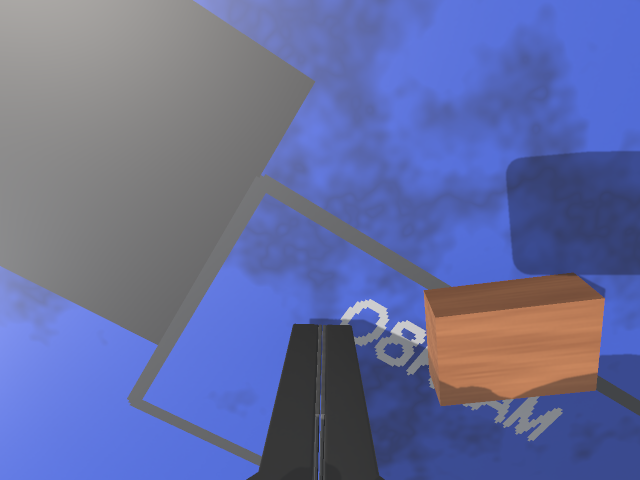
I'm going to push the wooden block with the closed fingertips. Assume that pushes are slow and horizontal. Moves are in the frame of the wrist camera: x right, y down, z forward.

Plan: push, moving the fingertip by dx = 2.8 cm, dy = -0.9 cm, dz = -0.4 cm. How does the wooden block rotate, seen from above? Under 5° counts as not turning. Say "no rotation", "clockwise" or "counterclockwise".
clockwise

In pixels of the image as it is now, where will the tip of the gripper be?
(447, 325)

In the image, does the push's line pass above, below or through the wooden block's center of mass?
Above it

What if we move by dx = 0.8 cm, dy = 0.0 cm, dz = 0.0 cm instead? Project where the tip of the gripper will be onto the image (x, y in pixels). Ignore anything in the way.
(357, 362)
